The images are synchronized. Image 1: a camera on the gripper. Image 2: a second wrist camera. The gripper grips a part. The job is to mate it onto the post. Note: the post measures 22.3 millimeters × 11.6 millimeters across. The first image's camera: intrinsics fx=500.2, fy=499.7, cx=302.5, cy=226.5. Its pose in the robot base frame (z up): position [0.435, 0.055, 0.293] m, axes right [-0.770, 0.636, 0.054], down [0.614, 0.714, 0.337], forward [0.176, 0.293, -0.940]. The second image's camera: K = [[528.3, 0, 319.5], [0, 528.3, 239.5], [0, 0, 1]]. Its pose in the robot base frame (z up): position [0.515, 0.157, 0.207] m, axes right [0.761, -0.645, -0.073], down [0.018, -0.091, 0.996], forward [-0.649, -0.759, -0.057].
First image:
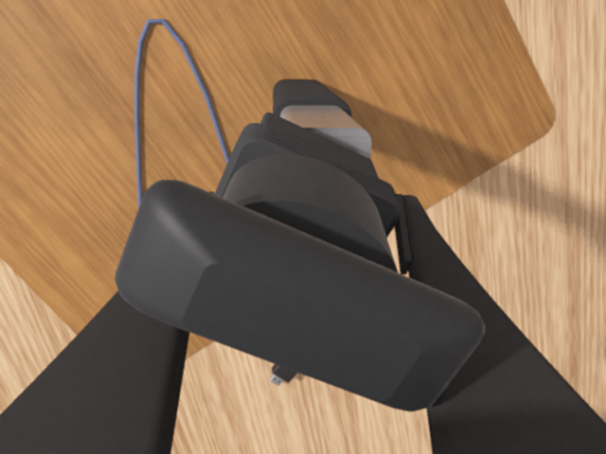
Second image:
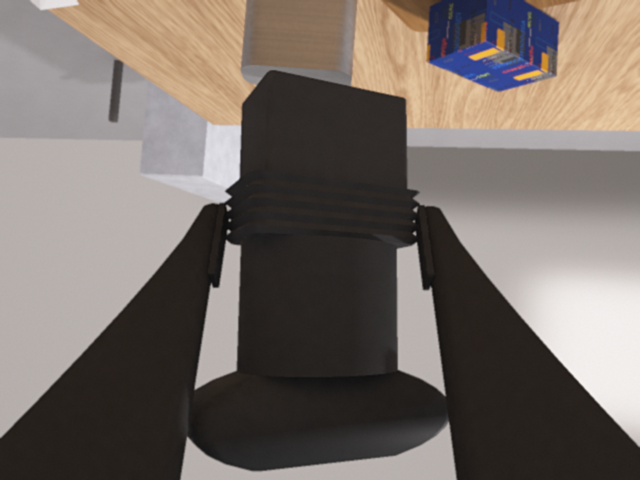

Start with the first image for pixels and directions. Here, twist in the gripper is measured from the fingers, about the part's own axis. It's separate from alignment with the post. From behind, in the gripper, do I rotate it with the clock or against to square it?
against
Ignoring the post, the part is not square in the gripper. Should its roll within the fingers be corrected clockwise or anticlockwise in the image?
Anticlockwise
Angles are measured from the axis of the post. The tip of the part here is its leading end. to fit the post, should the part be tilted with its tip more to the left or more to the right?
left
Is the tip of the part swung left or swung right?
It's swung right.
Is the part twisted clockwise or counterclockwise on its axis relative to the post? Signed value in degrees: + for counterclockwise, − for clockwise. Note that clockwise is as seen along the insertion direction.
-25
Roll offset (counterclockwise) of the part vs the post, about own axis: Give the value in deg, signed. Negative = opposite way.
-25
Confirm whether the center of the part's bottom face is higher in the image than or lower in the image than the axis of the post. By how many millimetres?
3 mm lower
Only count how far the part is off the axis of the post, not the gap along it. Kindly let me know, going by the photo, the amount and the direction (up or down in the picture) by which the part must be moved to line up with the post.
Up, 3 mm
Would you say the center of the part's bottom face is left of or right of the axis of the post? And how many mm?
6 mm left
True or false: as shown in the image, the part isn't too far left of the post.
False
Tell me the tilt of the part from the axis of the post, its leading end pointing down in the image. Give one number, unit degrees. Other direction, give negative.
-5
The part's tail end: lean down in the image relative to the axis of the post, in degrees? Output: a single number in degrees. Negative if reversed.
+5
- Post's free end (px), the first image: [327, 150]
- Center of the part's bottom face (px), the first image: [305, 168]
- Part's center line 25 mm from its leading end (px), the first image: [304, 207]
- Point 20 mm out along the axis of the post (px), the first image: [336, 169]
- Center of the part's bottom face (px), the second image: [323, 101]
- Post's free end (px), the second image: [296, 78]
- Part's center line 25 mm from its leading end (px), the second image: [321, 226]
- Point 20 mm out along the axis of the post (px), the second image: [289, 175]
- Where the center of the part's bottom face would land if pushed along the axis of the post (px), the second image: [324, 74]
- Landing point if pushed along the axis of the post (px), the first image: [304, 163]
